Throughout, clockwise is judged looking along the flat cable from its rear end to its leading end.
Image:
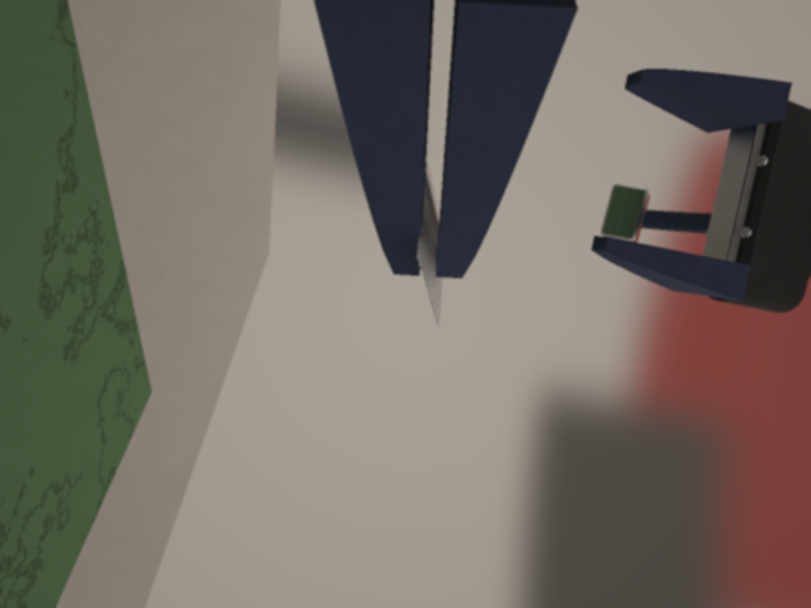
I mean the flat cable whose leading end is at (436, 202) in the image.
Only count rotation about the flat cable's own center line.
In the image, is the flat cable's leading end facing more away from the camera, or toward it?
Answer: away
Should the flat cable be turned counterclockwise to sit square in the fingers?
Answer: no
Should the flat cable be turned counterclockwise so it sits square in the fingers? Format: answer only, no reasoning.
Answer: no
